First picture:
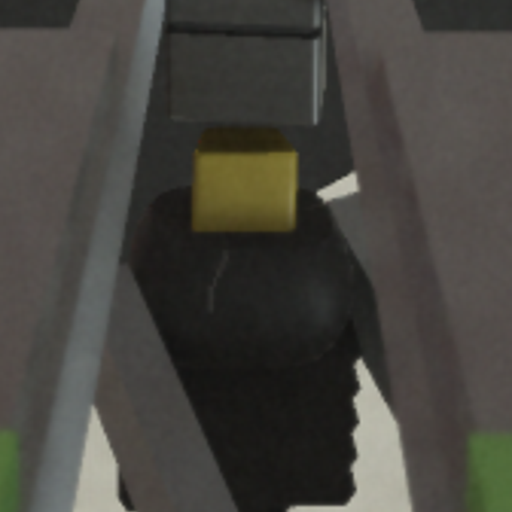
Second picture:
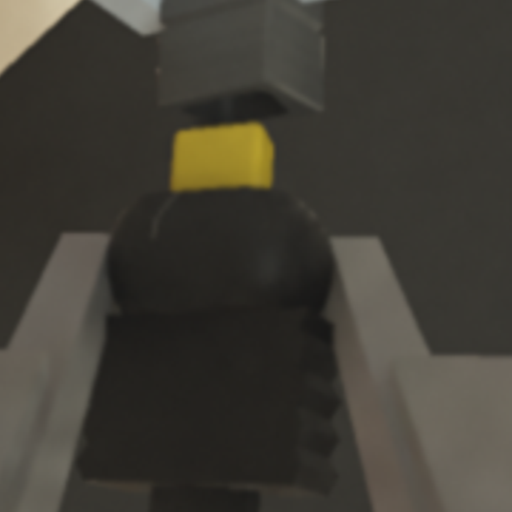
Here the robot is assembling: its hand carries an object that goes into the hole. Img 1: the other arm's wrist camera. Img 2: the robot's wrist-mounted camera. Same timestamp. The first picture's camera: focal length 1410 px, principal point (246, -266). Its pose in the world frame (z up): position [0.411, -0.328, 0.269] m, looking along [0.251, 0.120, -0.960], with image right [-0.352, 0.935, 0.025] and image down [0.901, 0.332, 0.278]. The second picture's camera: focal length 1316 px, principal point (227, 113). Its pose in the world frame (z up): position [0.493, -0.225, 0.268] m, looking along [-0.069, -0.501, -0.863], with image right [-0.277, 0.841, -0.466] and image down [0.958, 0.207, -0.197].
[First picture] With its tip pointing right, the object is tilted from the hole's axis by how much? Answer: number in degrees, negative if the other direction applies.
+1
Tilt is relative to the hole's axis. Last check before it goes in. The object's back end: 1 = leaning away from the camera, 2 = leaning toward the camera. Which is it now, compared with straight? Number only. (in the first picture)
2
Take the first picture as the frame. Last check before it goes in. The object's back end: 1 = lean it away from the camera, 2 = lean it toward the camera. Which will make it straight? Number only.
1
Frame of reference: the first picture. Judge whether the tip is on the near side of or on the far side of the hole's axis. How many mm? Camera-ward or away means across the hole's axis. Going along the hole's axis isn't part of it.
near side, 2 mm
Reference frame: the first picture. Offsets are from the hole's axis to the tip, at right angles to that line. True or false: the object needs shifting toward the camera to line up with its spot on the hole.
False
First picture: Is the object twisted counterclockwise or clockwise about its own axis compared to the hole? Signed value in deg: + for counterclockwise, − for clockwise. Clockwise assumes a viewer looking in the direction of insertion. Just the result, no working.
-10
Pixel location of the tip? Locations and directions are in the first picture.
(243, 139)
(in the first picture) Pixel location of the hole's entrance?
(247, 99)
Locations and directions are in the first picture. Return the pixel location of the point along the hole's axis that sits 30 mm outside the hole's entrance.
(246, 364)
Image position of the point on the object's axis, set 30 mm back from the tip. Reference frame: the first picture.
(235, 412)
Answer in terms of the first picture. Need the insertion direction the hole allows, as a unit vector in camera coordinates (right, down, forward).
[0.00, -0.99, -0.17]
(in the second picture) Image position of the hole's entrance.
(239, 109)
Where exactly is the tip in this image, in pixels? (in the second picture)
(229, 137)
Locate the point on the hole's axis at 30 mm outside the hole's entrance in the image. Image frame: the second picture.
(233, 380)
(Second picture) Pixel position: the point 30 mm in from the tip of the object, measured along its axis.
(210, 413)
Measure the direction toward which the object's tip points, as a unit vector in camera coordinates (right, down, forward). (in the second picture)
[0.07, -0.93, 0.36]
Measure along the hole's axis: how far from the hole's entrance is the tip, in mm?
4 mm
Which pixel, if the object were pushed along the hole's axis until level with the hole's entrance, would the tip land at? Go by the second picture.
(229, 106)
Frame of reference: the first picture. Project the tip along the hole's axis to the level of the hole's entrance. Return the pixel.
(243, 105)
